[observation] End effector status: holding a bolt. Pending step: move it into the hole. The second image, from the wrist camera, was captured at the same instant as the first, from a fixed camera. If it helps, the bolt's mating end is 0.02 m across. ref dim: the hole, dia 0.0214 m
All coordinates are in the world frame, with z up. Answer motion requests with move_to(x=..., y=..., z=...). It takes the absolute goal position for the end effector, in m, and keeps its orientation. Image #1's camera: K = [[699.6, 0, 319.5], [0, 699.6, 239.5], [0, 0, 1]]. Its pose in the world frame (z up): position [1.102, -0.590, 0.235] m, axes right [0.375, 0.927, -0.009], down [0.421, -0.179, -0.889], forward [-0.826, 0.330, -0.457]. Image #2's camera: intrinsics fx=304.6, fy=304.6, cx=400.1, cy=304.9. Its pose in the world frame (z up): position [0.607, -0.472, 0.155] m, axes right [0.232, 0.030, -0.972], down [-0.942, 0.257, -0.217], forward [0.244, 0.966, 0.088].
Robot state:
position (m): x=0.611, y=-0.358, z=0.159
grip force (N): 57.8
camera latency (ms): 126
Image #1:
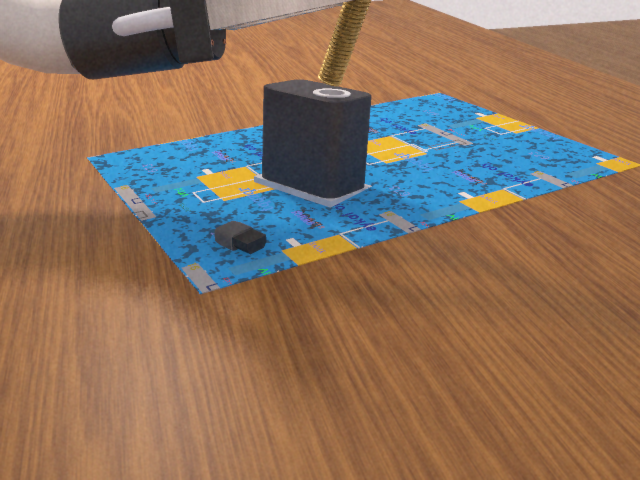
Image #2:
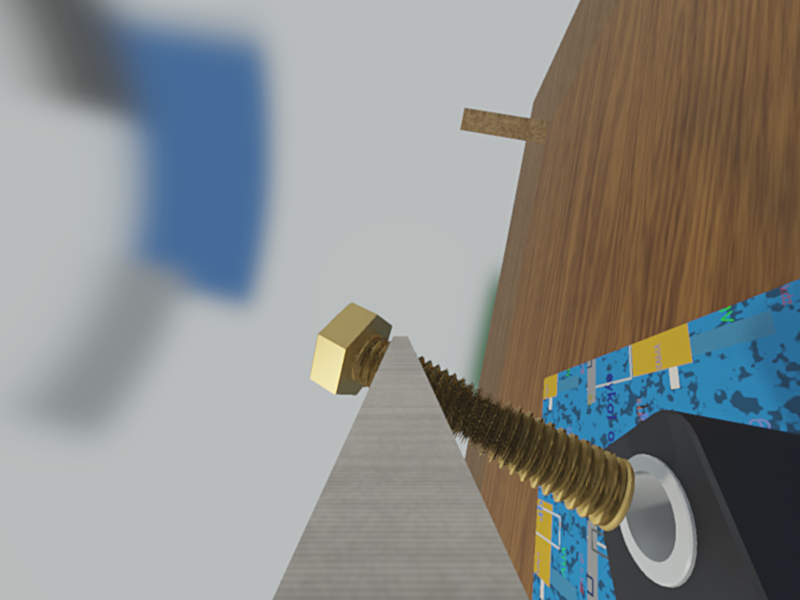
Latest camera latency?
126 ms
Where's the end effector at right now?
x=0.611, y=-0.358, z=0.159
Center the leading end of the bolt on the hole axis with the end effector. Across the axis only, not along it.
move_to(x=0.607, y=-0.354, z=0.158)
